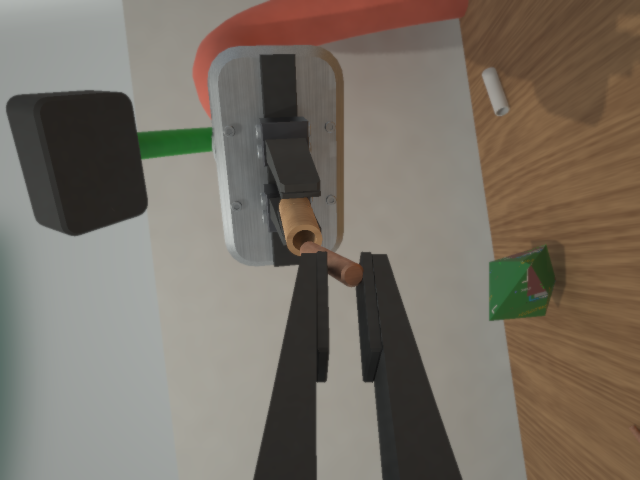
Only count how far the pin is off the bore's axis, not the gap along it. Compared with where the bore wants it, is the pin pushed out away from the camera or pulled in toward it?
Pulled in
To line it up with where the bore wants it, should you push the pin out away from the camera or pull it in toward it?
Push out
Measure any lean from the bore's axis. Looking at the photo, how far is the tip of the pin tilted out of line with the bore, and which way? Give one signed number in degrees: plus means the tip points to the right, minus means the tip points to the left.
-13°
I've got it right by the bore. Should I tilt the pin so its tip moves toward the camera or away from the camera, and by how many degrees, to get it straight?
Tip toward the camera, 17°
